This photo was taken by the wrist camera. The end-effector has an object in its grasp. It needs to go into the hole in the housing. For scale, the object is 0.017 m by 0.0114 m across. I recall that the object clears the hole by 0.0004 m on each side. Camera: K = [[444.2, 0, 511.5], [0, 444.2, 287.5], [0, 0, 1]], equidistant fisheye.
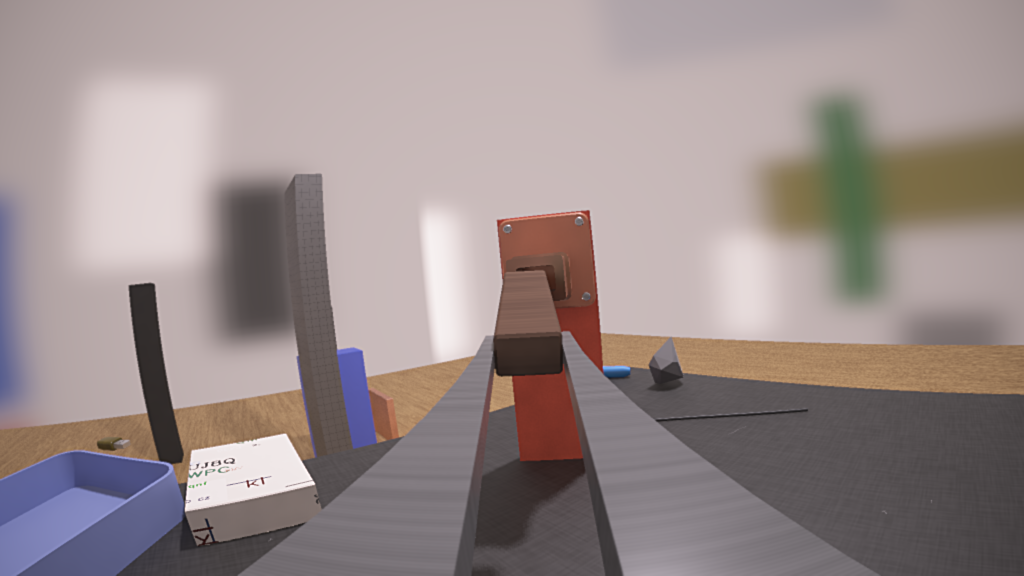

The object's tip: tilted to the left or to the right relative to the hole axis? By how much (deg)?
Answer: 8 degrees left
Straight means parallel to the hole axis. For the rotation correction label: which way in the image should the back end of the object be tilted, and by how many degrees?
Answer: Left, 8°
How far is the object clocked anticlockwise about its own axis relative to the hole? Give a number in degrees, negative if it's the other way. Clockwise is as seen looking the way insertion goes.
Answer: -3
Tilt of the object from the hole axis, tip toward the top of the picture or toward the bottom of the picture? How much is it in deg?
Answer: 11 degrees up
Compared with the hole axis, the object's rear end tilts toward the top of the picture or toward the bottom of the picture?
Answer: down
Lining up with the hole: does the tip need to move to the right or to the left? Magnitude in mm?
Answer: 2.3 mm right
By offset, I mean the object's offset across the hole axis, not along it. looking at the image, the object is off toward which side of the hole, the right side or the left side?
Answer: the left side
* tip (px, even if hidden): (525, 284)
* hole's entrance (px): (535, 279)
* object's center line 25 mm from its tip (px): (525, 300)
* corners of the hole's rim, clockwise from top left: (515, 268), (553, 264), (556, 291), (517, 294)
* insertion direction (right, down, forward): [0.15, -0.05, 0.99]
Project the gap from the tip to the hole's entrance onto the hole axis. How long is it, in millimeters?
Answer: Hard to tell from nearly end-on: probably 8 to 29 mm. A side view would help.
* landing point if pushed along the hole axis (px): (530, 282)
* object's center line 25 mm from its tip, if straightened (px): (516, 287)
